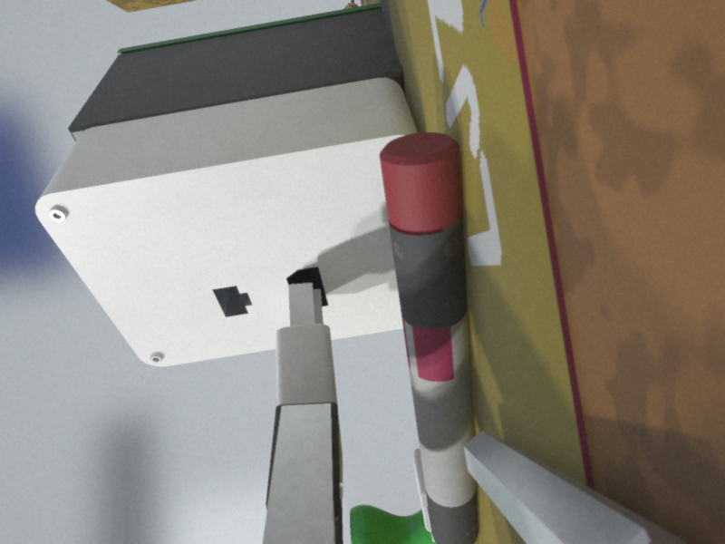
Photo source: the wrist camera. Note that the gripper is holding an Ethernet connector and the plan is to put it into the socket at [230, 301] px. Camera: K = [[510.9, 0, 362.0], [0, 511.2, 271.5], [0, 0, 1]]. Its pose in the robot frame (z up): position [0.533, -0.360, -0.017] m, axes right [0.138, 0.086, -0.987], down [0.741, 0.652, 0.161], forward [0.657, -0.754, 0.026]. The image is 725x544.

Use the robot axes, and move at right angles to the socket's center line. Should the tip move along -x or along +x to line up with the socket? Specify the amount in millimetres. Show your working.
Move right ≈ -20.1 mm, along [0.30, -0.01, -0.95]
Move farther from the camera ≈ 7.3 mm, along [0.95, -0.04, 0.30]
x: -20.1 × 0.3 + 7.3 × 0.95 = 0.9 mm
=> +x, 0.9 mm
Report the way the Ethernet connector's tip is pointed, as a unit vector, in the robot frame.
[-0.20, -0.98, 0.01]
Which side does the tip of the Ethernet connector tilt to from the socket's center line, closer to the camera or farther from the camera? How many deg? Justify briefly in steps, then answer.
Tip at (301, 295)
30 mm back along its center line: (307, 392)
If it were straight, that would be at (302, 382)
The difference has a component of 10.9 px farther from the camera
At about 2.37 px/mm, that's 10.9 / 2.37 = 4.6 mm
Its rear end leans asin(4.6 / 30) = 9° that way, so its tip points closer to the camera
=> closer, 9°
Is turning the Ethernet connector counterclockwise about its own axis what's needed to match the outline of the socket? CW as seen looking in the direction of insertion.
yes
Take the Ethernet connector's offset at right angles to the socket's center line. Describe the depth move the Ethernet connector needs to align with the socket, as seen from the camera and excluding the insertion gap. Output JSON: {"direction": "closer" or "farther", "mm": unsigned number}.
{"direction": "farther", "mm": 7.3}
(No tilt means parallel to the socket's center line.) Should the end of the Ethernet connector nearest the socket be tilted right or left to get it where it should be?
right
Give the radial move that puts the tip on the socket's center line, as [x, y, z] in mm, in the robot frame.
[0.9, 0.0, 21.3]
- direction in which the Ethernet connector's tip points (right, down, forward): [-0.12, -0.79, 0.61]
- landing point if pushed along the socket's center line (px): (301, 288)
